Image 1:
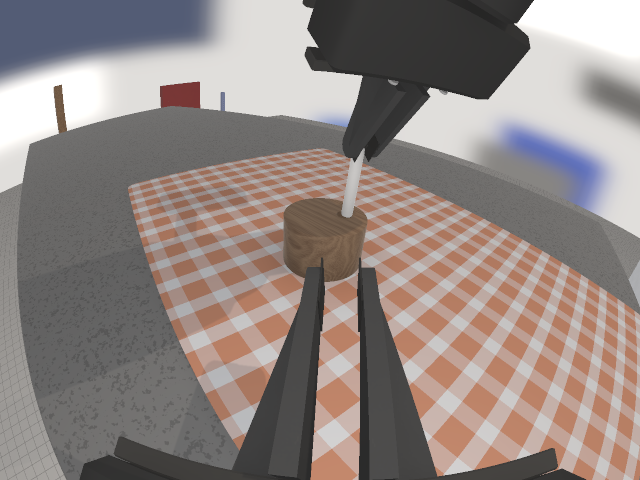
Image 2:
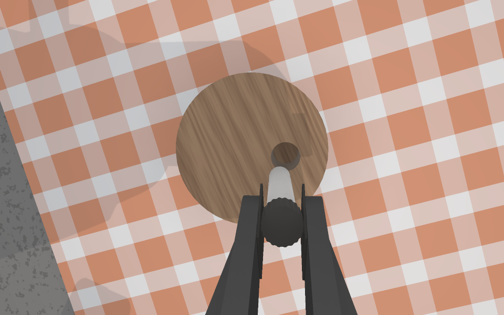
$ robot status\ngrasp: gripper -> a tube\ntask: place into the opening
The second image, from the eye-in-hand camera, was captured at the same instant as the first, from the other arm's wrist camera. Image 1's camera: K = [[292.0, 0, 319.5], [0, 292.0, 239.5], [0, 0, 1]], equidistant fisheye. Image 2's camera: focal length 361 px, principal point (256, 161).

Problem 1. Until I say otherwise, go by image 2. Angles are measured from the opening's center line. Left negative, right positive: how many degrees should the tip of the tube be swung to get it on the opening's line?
2°
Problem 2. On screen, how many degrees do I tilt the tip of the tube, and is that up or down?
3°, down
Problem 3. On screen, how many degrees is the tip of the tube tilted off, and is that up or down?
3°, up
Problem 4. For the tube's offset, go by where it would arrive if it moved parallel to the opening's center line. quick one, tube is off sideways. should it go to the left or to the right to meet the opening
to the right
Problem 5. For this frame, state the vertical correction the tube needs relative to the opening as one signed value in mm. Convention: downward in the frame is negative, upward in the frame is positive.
+7.7 mm
